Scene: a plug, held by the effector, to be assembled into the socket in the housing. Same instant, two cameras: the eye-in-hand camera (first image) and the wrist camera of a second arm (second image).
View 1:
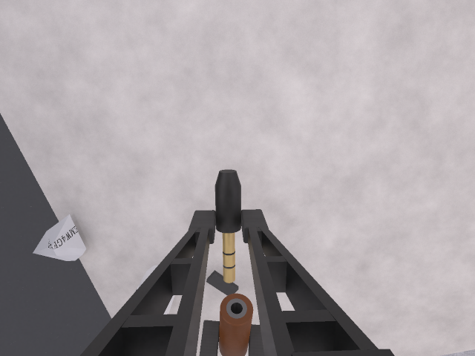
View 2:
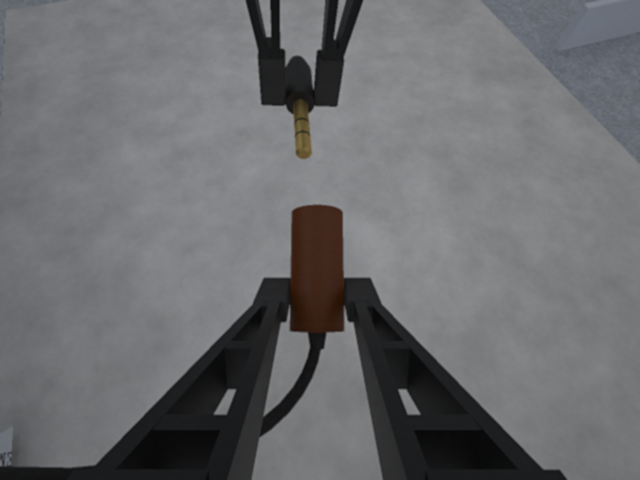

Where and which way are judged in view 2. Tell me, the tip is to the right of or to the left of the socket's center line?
left

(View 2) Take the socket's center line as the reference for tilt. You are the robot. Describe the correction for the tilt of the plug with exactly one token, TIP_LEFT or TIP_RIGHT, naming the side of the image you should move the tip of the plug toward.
TIP_LEFT

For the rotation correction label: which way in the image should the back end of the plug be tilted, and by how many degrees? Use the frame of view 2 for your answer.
Right, 4°

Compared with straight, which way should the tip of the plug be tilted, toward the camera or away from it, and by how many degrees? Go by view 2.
Away from the camera, 19°

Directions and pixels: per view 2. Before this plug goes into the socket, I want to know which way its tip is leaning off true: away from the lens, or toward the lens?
Toward the lens

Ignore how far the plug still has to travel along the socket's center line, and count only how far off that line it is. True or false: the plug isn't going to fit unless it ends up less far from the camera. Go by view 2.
True

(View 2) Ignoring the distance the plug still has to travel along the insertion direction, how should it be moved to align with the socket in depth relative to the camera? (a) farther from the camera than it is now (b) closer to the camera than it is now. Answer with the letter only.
b
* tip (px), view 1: (229, 280)
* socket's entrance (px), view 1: (236, 308)
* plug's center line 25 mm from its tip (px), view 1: (228, 237)
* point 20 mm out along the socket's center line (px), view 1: (238, 286)
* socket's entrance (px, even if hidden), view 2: (317, 212)
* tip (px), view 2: (303, 155)
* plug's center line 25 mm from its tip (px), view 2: (300, 111)
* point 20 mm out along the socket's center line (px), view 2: (317, 162)
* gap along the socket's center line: 23.3 mm
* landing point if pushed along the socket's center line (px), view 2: (303, 212)
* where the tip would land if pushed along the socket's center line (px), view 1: (227, 306)
